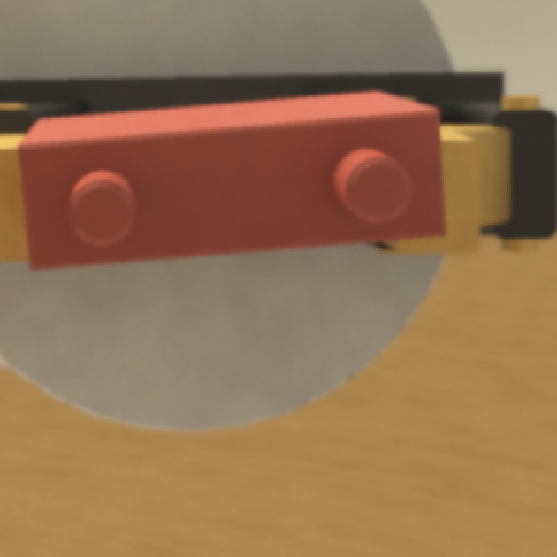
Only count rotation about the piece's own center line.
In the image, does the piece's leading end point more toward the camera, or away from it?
toward
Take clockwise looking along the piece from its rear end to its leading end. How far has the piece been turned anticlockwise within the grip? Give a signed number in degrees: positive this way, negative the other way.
-3.8
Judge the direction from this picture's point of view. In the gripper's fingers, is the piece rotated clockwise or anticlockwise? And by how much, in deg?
anticlockwise, 3.8 degrees
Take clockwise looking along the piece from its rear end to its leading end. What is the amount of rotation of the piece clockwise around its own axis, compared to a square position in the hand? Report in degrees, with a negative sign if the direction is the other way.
3.8
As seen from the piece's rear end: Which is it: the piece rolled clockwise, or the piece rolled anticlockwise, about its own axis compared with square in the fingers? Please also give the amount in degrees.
clockwise, 3.8 degrees
